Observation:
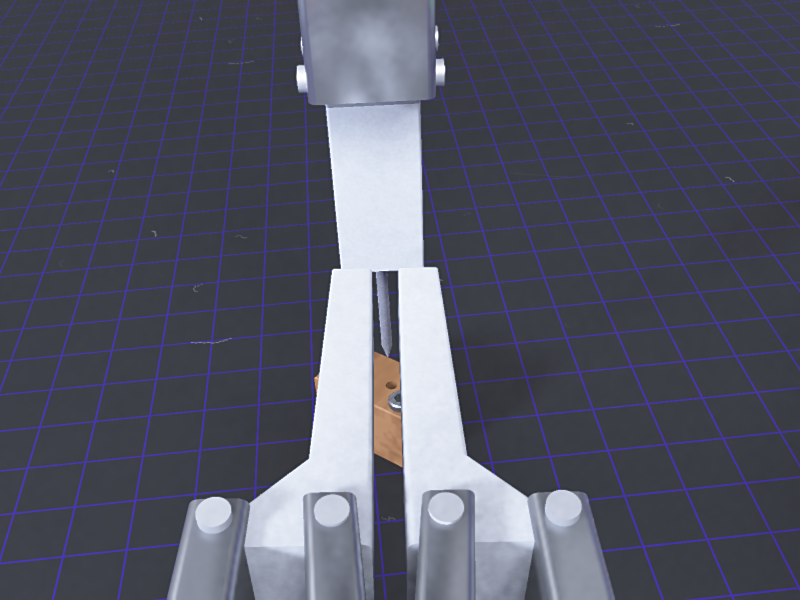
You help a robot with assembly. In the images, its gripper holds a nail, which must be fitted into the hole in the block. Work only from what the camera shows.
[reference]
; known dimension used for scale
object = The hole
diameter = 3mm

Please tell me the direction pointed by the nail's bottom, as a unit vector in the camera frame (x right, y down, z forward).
[0.05, 0.79, 0.61]
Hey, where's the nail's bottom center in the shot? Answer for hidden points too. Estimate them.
(387, 356)
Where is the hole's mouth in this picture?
(391, 385)
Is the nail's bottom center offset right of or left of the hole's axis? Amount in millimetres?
Left, 0.4 mm
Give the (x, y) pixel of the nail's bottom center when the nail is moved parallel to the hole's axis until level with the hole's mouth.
(390, 391)
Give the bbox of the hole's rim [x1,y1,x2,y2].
[385, 381, 397, 389]
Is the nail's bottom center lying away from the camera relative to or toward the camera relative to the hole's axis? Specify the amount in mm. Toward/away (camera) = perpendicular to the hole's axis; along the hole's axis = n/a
Toward, 2.3 mm
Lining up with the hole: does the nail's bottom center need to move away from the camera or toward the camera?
Away
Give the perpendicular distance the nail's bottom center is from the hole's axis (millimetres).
2.3 mm
